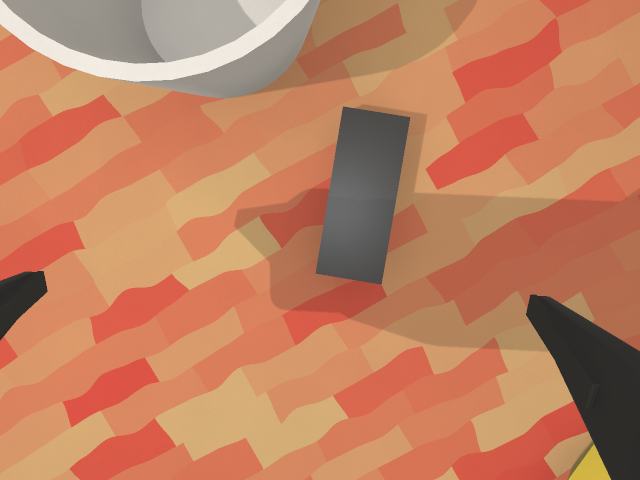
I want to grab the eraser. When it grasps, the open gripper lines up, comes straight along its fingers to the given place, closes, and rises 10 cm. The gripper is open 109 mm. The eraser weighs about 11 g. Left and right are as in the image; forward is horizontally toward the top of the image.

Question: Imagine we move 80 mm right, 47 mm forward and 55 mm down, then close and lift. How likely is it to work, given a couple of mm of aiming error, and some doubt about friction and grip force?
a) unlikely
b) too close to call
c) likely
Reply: a
